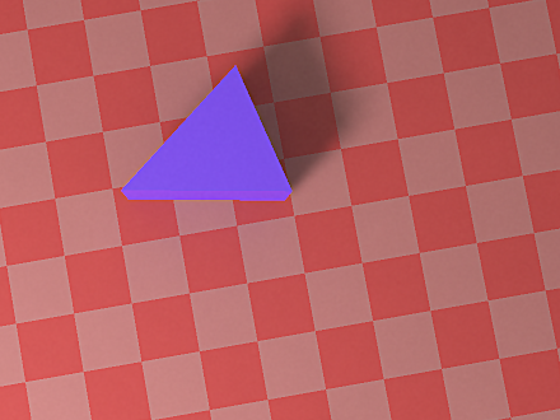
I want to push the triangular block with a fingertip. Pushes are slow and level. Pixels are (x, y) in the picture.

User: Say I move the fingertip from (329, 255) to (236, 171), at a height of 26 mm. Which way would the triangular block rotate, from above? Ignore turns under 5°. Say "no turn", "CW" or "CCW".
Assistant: CCW
